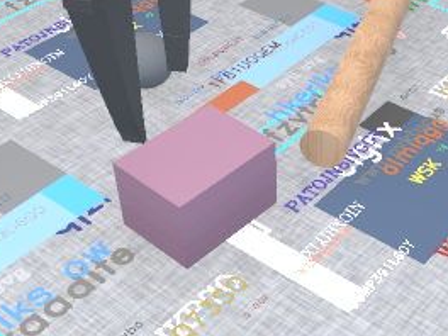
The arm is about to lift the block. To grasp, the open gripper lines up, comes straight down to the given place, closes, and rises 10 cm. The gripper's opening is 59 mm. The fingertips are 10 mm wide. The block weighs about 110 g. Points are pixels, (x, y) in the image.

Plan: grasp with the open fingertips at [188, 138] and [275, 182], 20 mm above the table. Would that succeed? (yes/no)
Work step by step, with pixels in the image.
Way in: clear.
The fingers overlap it by 21 mm from their tips.
Width at the pads: 47 mm
Once gripped, the pads press on it head-on.
Weight: about 110 g
Center of mass: [198, 183], 24 mm horizontally from the middle of where it's gripped
The pads can hold that.
Answer: yes
